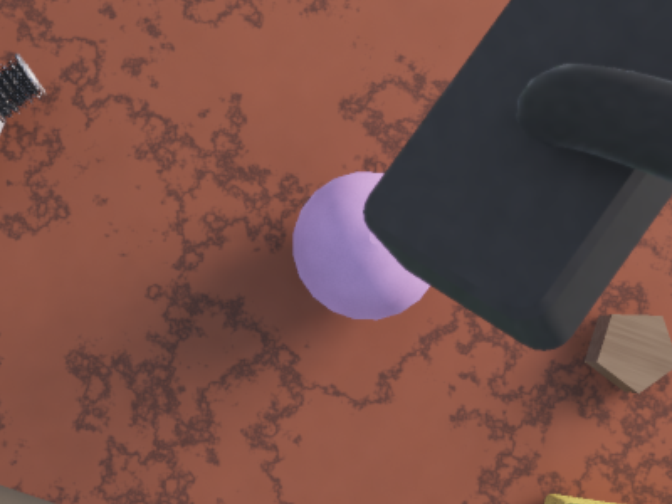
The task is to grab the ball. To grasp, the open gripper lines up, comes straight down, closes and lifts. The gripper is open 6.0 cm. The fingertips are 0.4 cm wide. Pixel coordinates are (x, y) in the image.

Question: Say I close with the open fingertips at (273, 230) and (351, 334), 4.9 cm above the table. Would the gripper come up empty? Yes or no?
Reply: Yes
